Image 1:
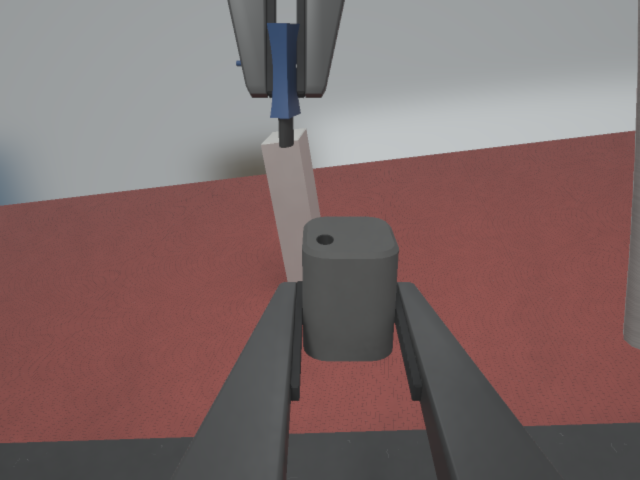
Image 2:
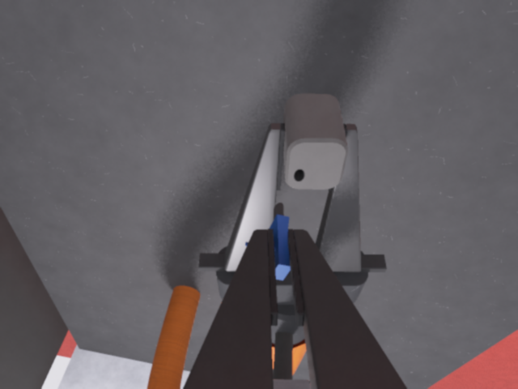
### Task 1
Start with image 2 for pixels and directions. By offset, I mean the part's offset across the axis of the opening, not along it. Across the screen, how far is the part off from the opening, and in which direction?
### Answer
8.9 mm to the left

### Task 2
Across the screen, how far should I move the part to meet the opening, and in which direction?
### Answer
8.9 mm to the right

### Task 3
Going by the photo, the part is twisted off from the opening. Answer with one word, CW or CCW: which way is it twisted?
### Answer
CW

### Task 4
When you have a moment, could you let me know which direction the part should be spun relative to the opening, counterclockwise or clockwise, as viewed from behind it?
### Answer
Counterclockwise

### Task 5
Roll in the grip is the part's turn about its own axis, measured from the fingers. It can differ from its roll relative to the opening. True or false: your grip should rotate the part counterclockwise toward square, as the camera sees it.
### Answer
True

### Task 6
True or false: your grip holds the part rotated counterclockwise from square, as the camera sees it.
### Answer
False

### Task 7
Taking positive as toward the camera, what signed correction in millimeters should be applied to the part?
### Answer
-7.0 mm
